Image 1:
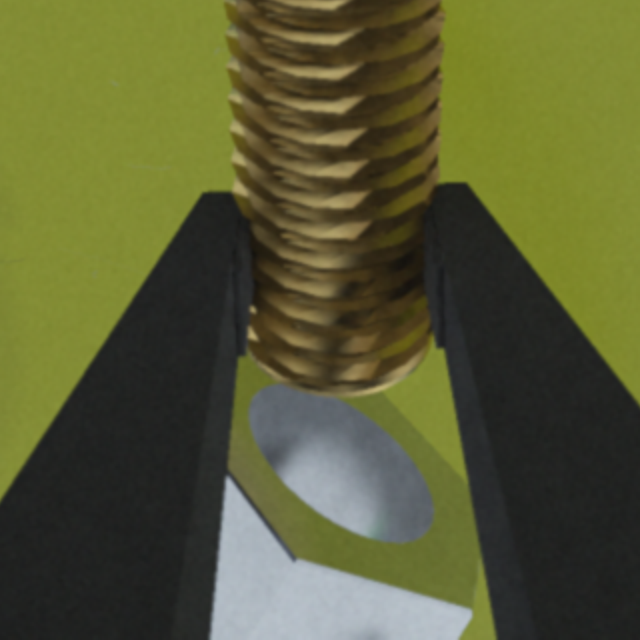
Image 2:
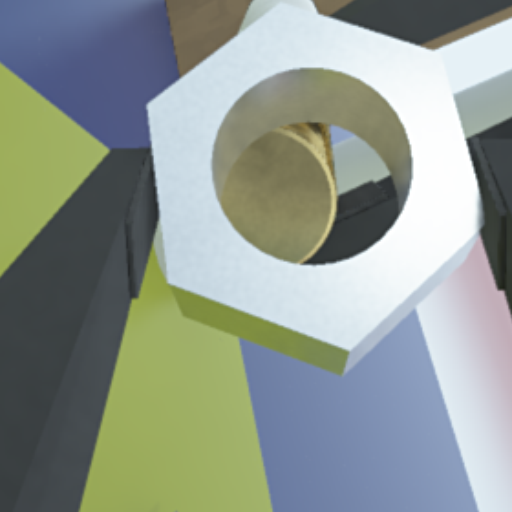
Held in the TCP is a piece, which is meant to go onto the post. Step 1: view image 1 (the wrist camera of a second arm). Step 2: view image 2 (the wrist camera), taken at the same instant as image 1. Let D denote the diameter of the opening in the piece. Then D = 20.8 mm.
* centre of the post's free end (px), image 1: (338, 329)
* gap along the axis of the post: 10 mm
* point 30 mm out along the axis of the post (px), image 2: (248, 292)
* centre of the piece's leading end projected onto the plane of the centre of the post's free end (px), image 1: (340, 377)
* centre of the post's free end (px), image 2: (259, 201)
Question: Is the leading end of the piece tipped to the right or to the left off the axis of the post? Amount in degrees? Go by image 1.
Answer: 30 deg right
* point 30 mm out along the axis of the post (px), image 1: (339, 545)
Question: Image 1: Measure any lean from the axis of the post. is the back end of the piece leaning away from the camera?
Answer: no
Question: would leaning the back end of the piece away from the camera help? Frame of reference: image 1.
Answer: yes
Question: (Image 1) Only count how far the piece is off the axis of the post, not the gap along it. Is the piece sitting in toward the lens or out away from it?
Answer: in
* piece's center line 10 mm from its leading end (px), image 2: (311, 182)
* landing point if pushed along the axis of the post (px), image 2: (308, 183)
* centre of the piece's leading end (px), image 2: (309, 207)
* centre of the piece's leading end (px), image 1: (341, 457)
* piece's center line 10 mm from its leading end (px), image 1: (292, 538)
